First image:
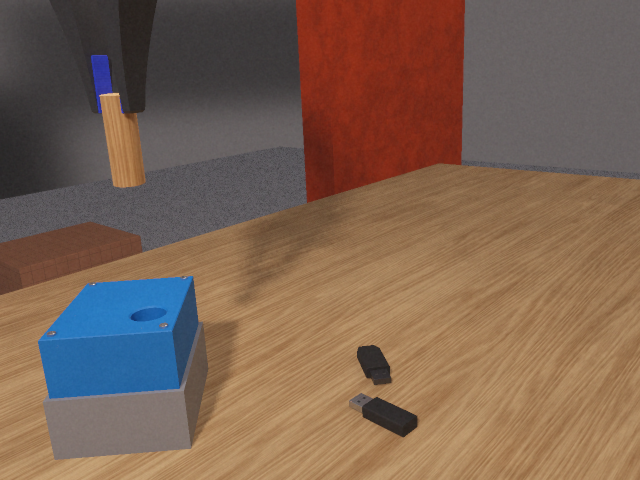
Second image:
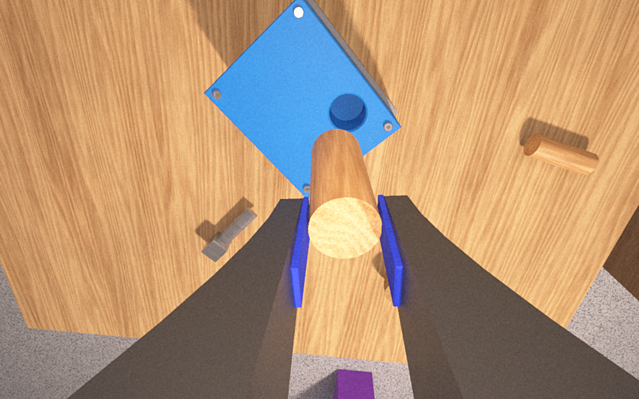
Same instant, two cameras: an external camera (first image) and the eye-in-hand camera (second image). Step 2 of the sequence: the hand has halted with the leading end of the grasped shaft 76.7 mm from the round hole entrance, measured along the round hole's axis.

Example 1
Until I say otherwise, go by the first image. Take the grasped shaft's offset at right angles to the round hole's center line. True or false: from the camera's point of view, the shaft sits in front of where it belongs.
False
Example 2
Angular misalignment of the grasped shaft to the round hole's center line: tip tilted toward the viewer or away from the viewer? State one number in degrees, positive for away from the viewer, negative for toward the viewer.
+3
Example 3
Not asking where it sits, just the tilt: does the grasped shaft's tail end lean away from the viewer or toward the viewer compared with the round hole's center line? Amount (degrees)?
toward, 3°
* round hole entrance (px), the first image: [148, 313]
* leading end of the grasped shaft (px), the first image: [129, 183]
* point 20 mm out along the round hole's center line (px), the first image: [143, 281]
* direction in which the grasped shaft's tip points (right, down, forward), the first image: [0.04, 0.94, 0.33]
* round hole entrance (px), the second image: [347, 112]
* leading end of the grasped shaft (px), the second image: [336, 152]
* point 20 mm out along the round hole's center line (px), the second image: [348, 122]
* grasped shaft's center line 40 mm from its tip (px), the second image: [342, 209]
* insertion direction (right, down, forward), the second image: [0.04, -0.46, 0.88]
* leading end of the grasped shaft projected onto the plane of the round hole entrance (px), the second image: [335, 105]
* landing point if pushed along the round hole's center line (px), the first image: [147, 308]
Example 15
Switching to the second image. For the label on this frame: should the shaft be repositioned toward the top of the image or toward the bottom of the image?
Bottom
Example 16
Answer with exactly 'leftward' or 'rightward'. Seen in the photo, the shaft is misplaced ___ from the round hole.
leftward
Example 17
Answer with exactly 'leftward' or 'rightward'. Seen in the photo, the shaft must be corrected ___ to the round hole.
rightward
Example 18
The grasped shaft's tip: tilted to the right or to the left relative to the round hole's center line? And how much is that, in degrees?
left, 2°
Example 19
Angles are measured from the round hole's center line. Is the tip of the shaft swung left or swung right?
It's swung left.
